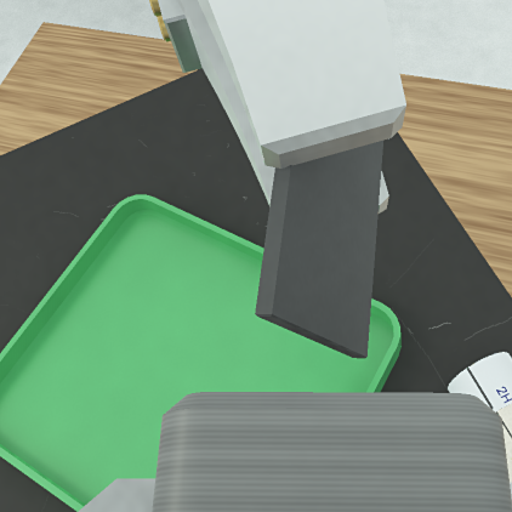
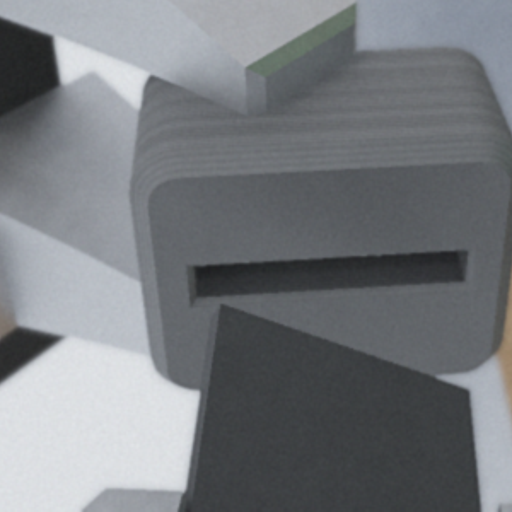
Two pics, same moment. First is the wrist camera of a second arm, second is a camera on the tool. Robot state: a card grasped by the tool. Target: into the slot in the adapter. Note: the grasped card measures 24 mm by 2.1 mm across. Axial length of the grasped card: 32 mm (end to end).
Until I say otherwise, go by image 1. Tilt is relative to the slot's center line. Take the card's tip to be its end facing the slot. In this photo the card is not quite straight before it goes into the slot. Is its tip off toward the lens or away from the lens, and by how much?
Away from the lens, 7°
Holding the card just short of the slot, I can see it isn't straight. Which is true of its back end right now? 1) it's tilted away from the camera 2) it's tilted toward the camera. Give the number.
2
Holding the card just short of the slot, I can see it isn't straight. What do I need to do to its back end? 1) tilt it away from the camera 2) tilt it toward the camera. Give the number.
1
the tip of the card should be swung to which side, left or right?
right
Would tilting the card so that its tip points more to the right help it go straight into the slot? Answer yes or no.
yes
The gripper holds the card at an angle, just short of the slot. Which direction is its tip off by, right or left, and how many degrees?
Left, 6 degrees
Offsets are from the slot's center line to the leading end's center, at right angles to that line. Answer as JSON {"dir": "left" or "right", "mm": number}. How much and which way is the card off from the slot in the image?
{"dir": "left", "mm": 0.8}
